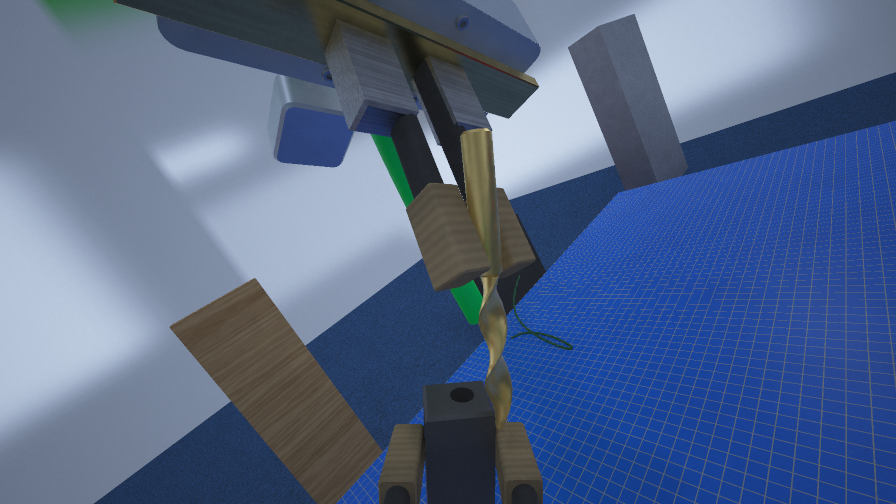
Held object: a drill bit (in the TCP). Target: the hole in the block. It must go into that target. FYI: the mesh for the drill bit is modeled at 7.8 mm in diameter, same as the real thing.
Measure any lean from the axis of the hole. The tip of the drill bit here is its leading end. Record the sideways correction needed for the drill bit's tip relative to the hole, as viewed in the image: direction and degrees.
Left, 5°

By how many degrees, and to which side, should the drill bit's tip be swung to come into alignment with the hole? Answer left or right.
5 degrees, left

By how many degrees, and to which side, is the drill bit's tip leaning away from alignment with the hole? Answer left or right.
5 degrees, right

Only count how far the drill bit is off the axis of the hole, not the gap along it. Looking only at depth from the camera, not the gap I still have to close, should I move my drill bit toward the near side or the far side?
Toward the far side.

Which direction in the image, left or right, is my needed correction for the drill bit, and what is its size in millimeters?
Left, 12.3 mm
